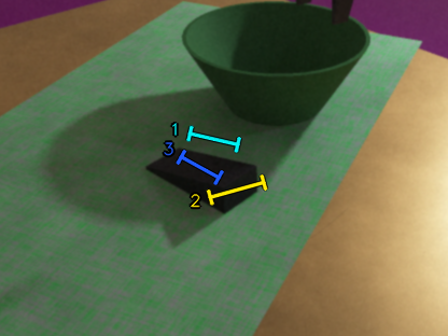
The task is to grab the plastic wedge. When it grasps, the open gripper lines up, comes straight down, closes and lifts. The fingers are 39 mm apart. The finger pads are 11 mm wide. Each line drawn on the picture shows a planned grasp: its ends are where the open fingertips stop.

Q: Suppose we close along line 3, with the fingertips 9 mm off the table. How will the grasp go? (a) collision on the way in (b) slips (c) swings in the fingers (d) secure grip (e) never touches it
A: a
